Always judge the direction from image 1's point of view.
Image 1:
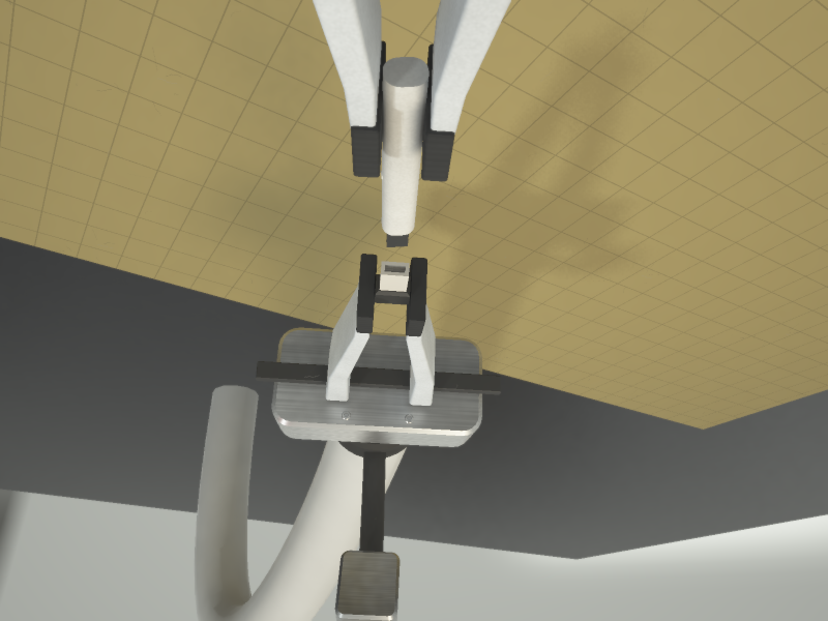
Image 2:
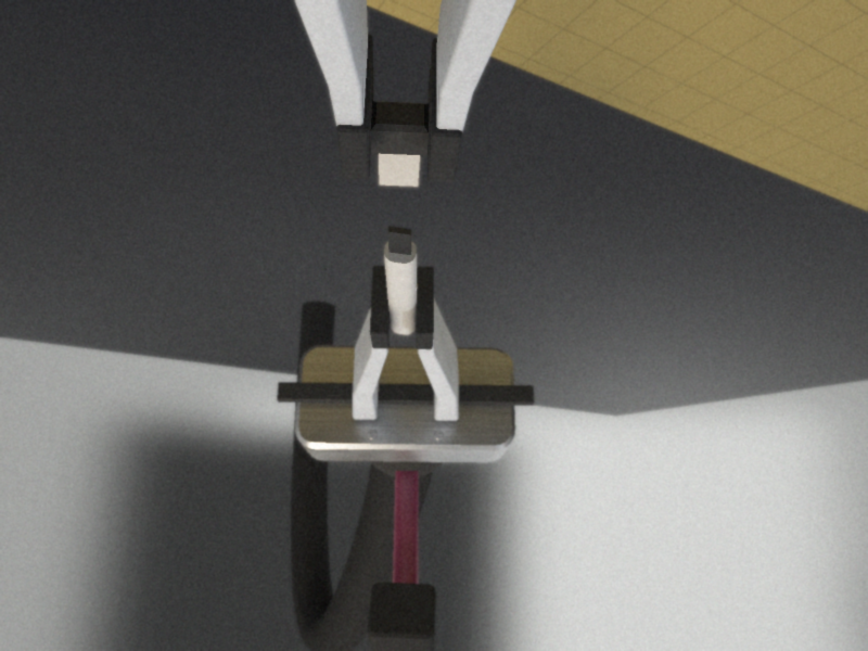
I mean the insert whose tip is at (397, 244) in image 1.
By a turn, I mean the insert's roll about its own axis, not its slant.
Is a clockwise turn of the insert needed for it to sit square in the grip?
Yes
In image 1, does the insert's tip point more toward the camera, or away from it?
Away
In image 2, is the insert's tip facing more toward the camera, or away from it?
Toward
